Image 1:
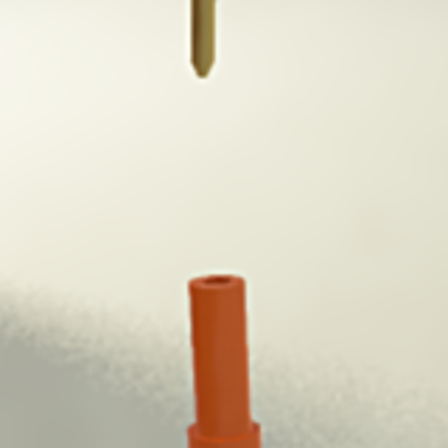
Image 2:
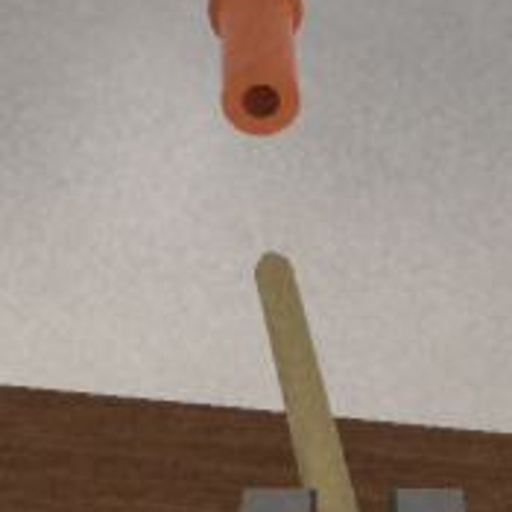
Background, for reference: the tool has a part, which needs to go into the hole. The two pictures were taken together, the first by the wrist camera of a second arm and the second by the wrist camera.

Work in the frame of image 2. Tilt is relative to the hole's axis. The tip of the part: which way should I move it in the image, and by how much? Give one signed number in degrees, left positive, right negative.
-6°
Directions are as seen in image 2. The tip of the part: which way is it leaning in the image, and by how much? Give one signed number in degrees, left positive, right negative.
6°
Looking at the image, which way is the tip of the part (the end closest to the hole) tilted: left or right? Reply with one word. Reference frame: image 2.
left
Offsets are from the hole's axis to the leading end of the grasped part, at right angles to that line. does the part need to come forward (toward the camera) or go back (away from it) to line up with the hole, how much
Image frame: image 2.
forward, 1.1 mm
